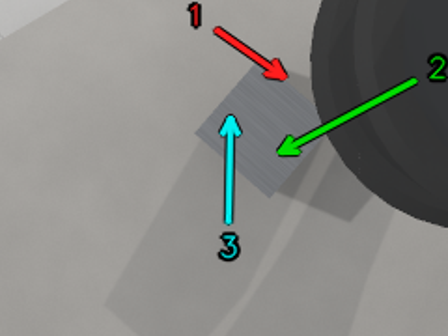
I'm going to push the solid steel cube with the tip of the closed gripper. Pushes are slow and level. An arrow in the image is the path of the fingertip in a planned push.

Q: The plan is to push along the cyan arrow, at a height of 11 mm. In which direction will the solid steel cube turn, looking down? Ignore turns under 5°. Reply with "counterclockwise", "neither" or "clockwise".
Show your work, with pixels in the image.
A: The push goes from [228, 221] to [230, 118].
In the image, it goes mostly up.
The center of mass is at [266, 127].
The push's line passes left of the center of mass.
Pushing up, left of the center of mass, turns it clockwise.
Answer: clockwise
